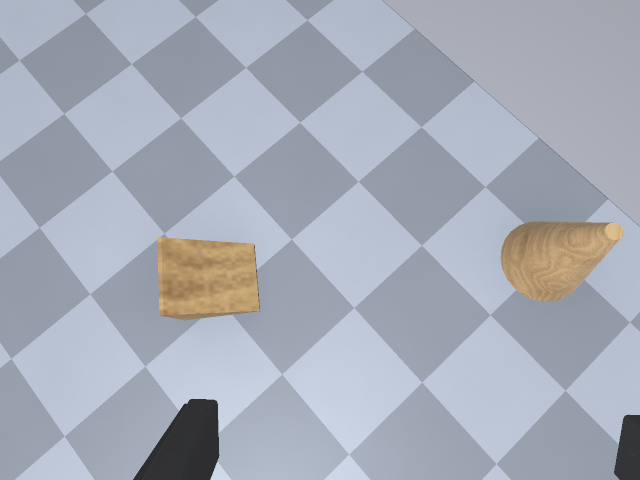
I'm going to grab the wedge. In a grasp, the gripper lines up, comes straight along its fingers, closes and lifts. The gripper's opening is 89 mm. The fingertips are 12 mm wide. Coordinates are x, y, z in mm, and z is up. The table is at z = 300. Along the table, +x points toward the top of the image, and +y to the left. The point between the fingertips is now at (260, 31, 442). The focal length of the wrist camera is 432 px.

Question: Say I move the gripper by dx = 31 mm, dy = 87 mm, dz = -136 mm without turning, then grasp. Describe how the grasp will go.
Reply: It slips out as the fingers close.
